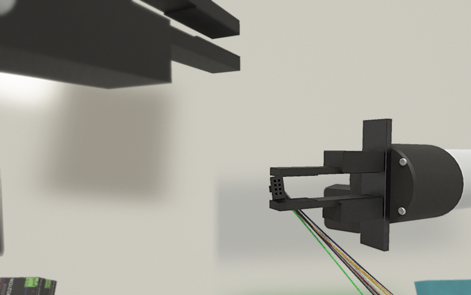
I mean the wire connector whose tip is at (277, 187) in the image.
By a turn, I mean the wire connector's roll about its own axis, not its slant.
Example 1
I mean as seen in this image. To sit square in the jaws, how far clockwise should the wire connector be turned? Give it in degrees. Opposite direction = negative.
8
